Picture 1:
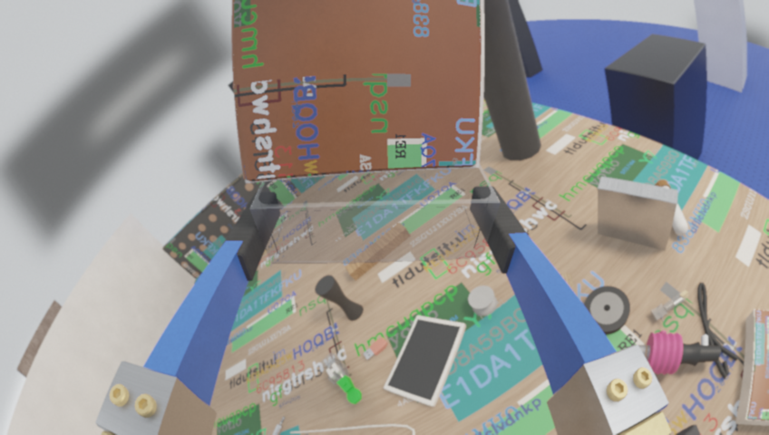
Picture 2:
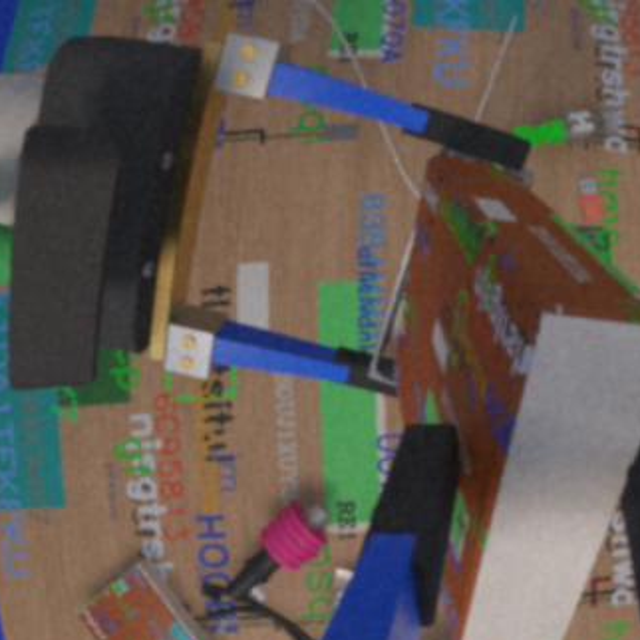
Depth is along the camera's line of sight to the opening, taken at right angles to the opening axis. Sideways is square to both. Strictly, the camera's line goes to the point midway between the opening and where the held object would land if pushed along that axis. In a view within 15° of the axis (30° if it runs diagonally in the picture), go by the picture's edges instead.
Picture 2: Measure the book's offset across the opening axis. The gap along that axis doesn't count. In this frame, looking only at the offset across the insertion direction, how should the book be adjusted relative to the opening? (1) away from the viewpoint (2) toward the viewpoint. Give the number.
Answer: 1
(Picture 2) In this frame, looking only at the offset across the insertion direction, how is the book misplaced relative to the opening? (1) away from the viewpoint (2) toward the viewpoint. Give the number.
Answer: 2
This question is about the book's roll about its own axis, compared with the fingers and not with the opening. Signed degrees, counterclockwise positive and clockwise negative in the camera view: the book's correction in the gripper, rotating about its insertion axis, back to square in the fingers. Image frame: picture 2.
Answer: 14°
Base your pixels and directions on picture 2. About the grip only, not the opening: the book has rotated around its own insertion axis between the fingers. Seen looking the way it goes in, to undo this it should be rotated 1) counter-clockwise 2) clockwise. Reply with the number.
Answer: 1
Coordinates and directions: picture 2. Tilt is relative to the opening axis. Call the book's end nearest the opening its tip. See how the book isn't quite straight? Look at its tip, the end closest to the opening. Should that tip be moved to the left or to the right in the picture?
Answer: Right
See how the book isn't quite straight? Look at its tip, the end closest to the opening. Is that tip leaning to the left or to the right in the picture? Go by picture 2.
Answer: Left
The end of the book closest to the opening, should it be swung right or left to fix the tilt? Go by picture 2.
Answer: It should be swung right.
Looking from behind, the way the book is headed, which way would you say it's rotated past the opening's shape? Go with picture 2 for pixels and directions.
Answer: Counterclockwise.
